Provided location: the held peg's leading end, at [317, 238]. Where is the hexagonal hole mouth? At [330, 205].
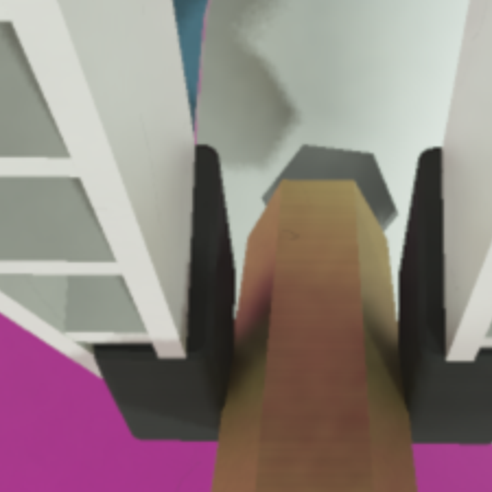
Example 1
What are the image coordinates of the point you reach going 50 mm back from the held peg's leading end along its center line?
[314, 475]
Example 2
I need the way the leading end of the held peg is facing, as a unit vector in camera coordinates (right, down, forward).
[0.00, -0.45, 0.89]
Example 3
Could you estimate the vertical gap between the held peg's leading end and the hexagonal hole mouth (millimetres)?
20.9 mm
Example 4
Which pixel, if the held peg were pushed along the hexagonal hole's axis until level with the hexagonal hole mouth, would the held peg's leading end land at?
[320, 174]
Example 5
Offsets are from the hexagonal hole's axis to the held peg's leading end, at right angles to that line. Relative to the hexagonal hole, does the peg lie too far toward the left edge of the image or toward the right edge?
It lies too far toward the left edge.
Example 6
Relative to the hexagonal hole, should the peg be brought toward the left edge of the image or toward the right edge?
It should be brought toward the right edge.
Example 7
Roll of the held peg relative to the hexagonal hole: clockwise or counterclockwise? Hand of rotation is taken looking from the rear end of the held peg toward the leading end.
counterclockwise
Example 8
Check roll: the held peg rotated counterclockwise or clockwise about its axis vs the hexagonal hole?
counterclockwise
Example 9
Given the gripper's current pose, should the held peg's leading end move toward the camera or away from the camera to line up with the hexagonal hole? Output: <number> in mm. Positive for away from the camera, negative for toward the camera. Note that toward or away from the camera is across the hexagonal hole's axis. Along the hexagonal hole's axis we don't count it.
4.1
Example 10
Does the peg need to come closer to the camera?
No.
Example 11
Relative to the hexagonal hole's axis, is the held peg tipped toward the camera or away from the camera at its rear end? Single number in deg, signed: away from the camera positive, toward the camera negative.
-1.1
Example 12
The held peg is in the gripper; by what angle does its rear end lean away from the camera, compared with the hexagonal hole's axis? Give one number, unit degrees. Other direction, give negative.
-1.1
